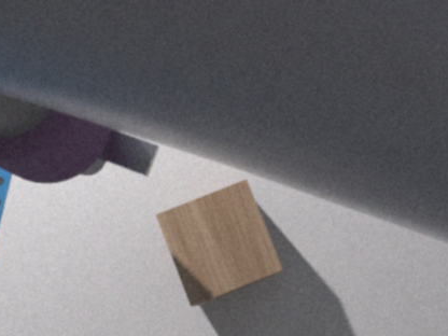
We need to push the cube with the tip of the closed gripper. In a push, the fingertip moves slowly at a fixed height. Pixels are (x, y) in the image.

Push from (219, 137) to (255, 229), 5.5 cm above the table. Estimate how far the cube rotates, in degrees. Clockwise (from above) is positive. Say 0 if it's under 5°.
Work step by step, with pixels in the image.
In the image, it goes mostly down.
The center of mass is at (221, 245).
The push's line passes right of the center of mass.
Pushing down, right of the center of mass, turns it clockwise.
Answer: 40
